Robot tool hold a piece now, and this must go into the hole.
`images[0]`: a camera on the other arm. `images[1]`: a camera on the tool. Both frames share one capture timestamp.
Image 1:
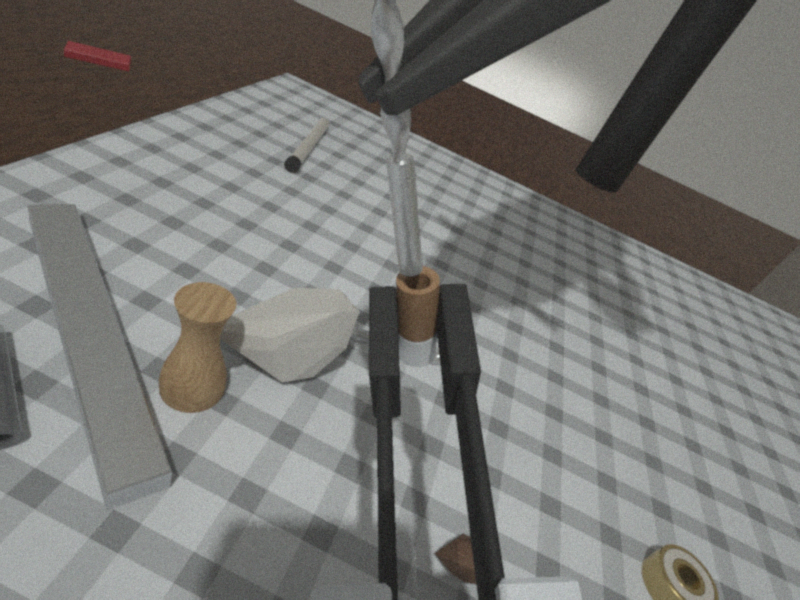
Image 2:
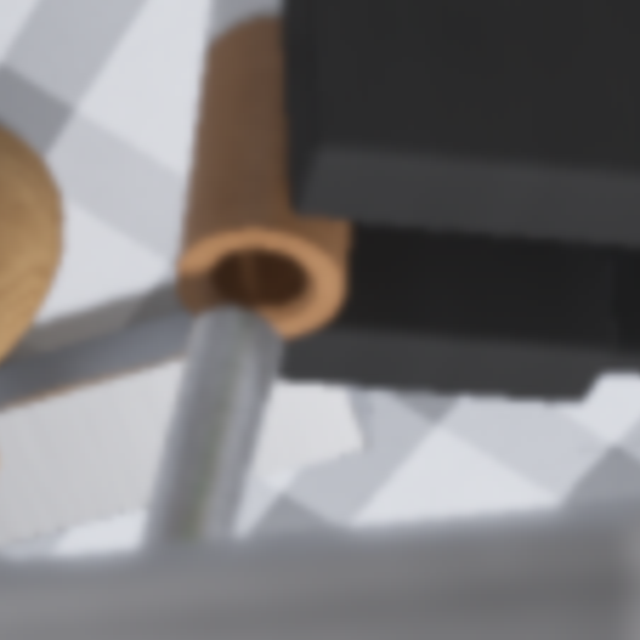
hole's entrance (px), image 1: (417, 279)
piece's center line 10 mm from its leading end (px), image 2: (209, 453)
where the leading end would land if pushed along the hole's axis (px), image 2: (243, 300)
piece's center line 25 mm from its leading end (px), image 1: (402, 182)
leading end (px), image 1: (410, 271)
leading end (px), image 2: (240, 329)
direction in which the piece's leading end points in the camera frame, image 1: [0.10, 0.80, 0.59]
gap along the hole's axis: 2.5 mm
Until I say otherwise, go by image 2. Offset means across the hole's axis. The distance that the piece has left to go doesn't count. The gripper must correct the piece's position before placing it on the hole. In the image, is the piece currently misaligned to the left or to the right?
To the left
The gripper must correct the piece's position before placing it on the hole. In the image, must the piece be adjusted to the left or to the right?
To the right
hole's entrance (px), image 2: (258, 286)
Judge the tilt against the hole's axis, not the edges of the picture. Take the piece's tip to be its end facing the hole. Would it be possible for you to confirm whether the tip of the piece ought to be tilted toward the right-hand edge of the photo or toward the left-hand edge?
It ought to be tilted toward the left-hand edge.
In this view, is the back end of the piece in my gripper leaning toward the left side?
Yes
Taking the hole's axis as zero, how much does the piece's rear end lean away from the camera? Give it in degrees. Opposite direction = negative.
3
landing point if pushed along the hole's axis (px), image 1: (410, 278)
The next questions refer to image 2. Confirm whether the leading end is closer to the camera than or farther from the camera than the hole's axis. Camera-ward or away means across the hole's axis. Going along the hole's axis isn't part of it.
farther
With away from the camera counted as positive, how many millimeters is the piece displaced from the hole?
1.7 mm
